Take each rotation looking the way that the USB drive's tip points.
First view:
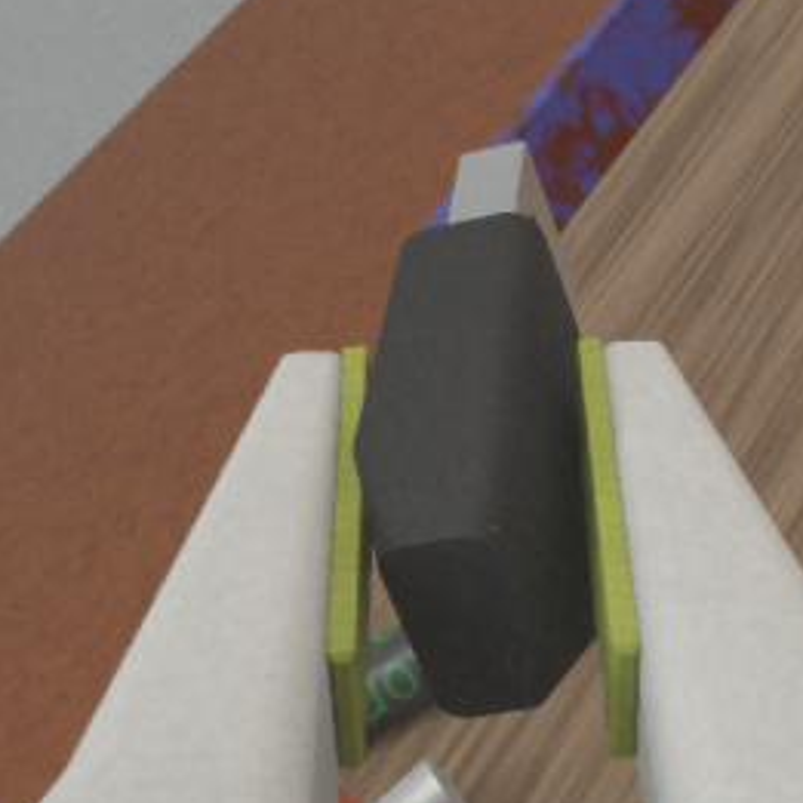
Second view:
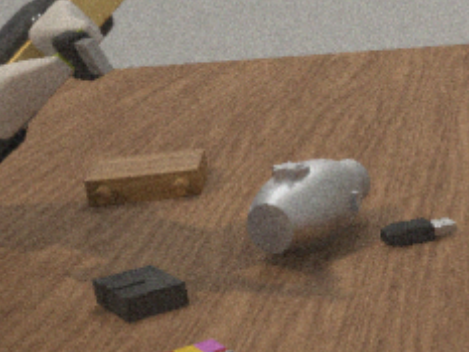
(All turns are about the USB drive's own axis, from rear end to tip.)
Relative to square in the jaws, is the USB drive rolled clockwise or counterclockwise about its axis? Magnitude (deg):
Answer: 16 degrees counterclockwise
